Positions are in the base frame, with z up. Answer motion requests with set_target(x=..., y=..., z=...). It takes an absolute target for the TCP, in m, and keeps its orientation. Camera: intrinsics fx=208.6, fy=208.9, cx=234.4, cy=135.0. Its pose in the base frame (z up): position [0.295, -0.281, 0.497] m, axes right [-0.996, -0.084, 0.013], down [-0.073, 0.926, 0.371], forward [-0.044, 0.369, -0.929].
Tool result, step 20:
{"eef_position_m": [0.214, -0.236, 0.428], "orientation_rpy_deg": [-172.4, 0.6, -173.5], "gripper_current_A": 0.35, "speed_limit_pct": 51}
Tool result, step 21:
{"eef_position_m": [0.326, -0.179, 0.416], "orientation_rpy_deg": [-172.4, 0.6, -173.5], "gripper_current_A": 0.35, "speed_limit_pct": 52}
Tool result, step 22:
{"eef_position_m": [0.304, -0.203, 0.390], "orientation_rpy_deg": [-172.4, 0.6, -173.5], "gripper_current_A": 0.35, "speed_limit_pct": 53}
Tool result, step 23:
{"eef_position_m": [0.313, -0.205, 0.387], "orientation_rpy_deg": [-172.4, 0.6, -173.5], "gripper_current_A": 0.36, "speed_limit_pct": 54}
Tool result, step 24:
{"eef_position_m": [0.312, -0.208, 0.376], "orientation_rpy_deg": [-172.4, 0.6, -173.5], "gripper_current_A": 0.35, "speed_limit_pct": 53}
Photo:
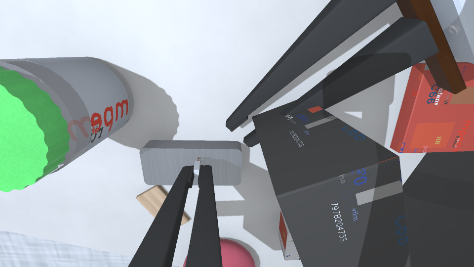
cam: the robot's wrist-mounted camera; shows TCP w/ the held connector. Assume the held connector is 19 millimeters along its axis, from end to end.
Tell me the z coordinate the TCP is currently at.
0.376 m
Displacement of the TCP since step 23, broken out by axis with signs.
[-0.001, -0.003, -0.011]
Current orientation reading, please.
[-172.4, 0.6, -173.5]
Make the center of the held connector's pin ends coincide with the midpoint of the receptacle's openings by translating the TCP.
set_target(x=0.311, y=-0.206, z=0.374)
